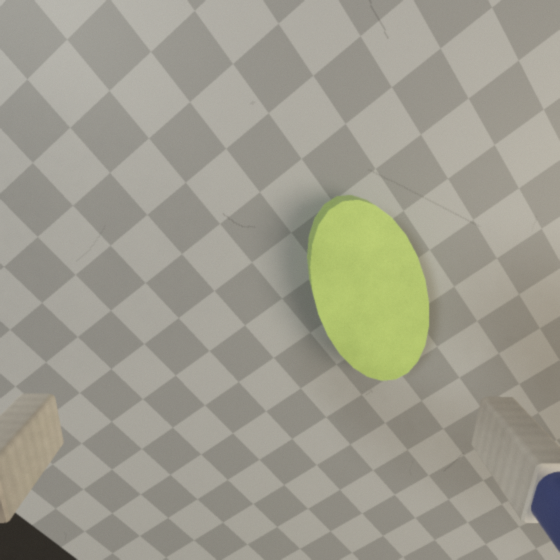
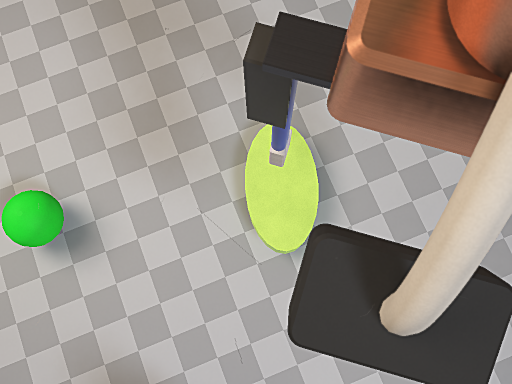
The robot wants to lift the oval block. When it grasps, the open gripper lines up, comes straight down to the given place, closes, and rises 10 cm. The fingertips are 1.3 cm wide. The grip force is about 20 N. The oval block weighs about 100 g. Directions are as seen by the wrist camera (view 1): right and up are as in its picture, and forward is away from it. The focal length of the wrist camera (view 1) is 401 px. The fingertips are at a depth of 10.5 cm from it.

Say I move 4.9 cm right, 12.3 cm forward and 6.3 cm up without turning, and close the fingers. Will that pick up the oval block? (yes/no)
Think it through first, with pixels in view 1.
Open fingertips: [265, 232] and [456, 235]
Their height above the table: 0.7 cm
Way in: clear.
The fingers overlap it by 1.4 cm from their tips.
Width at the pads: 5.5 cm
Once gripped, the pads press on it about 20° from head-on.
Weight: about 100 g
Center of mass: [367, 290], 3.4 cm horizontally from the middle of where it's gripped
The pads can hold that.
Answer: yes

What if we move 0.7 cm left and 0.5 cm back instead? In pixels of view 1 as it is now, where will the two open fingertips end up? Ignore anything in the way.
[22, 426] and [458, 428]

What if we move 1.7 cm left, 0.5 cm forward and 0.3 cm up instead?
[7, 400] and [403, 402]

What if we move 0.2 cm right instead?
[69, 419] and [484, 421]

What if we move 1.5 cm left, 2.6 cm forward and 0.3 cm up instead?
[58, 382] and [392, 384]

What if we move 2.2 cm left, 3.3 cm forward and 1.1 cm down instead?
[49, 418] and [365, 420]
